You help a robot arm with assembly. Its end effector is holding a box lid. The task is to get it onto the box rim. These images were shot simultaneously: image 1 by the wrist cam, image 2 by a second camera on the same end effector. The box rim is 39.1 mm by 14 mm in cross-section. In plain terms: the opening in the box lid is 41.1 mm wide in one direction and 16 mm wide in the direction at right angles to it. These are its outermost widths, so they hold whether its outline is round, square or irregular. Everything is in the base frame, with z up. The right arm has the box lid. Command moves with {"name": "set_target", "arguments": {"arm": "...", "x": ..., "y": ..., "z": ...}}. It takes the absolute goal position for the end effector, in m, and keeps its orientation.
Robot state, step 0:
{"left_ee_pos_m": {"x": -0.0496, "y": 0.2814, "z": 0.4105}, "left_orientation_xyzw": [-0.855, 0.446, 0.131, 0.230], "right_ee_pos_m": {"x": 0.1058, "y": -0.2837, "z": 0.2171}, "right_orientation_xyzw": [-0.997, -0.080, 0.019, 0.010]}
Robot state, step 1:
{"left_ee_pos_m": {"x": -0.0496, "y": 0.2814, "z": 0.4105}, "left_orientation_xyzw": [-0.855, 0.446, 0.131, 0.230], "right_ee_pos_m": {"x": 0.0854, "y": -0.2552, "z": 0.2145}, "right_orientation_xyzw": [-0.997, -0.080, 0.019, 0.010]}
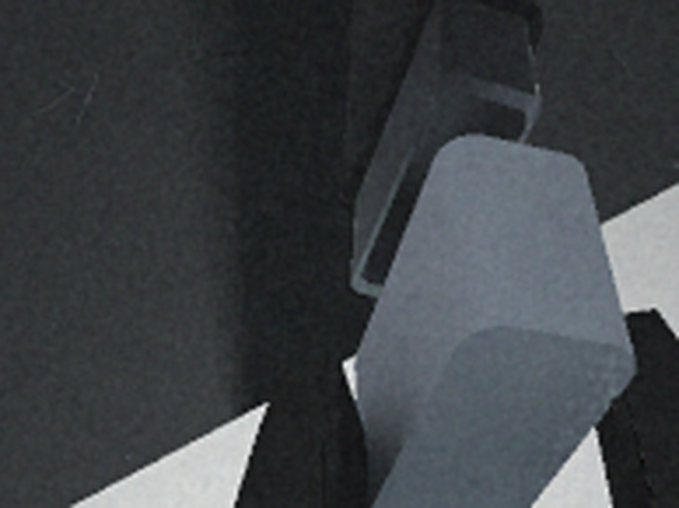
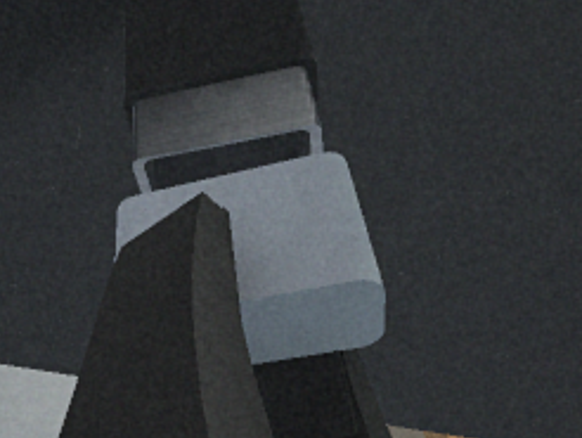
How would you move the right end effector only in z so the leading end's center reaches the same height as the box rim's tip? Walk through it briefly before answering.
Now at {"x": 0.0854, "y": -0.2552, "z": 0.2145}
Move by {"x": 0.0000, "y": 0.0000, "z": -0.0147}
x: 0.0854 + 0.0000 = 0.0854
y: -0.2552 + 0.0000 = -0.2552
z: 0.2145 - 0.0147 = 0.1998
=> {"name": "set_target", "arguments": {"arm": "right", "x": 0.0854, "y": -0.2552, "z": 0.1998}}
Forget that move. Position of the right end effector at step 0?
{"x": 0.1058, "y": -0.2837, "z": 0.2171}
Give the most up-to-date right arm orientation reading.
[-0.997, -0.080, 0.019, 0.010]
